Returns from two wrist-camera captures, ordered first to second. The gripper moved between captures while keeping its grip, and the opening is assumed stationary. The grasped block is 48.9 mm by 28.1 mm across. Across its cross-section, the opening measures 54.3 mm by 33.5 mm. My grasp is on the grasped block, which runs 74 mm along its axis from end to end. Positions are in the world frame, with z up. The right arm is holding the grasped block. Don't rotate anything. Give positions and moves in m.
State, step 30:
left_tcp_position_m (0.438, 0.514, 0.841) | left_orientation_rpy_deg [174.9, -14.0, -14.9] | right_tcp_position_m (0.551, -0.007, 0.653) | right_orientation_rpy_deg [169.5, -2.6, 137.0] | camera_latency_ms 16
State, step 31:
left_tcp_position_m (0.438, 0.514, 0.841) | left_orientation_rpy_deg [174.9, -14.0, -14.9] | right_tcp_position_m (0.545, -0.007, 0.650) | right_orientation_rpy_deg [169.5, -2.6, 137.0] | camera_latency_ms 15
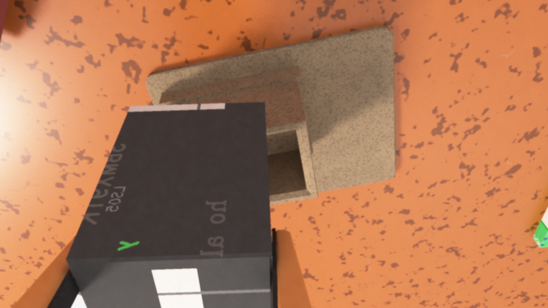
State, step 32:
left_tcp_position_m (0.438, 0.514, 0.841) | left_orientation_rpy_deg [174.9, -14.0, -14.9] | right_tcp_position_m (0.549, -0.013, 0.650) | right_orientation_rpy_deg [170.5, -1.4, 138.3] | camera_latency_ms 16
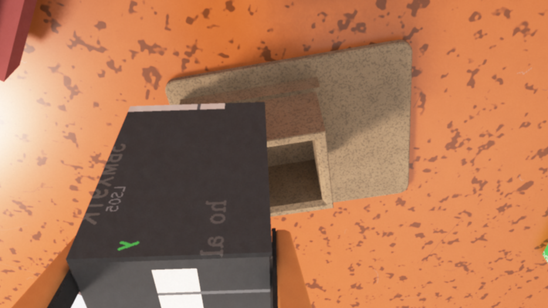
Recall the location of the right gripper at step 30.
(0.551, -0.007, 0.653)
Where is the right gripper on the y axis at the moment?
-0.013 m
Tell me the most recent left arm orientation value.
[174.9, -14.0, -14.9]
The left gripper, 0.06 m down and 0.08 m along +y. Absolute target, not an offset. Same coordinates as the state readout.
(0.438, 0.594, 0.781)
